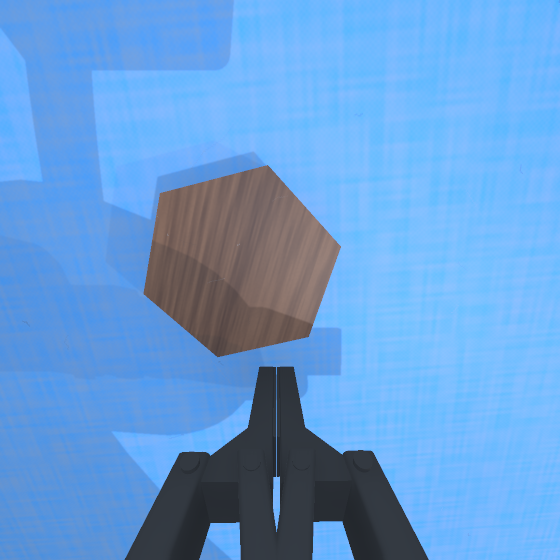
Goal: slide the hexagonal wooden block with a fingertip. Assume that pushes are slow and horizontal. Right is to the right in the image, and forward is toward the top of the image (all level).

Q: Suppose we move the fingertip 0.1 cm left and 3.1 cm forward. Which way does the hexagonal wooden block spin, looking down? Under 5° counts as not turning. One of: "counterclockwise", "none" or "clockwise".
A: counterclockwise
